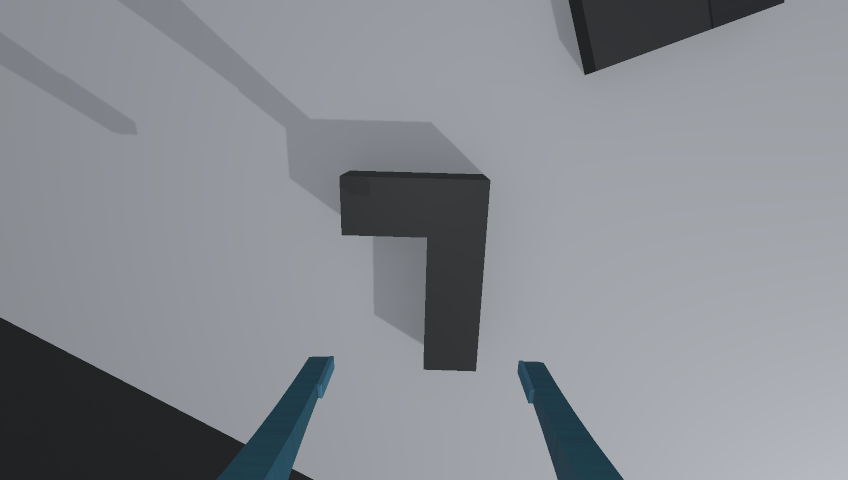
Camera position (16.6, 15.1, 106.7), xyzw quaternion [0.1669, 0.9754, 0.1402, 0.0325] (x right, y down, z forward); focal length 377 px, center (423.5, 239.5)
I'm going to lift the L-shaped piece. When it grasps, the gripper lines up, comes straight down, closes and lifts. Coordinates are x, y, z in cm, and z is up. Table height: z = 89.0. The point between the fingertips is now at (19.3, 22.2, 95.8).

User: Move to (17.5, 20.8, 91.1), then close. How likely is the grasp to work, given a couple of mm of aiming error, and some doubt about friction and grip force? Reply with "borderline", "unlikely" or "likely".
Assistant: borderline

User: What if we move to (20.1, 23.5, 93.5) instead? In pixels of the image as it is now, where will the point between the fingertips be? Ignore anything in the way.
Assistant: (419, 361)

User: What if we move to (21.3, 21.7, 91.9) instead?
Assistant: (379, 314)

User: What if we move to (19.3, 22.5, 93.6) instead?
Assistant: (429, 337)

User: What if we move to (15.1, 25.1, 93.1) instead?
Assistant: (545, 354)

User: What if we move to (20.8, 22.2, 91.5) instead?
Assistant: (395, 315)

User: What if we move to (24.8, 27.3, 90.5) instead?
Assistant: (359, 413)
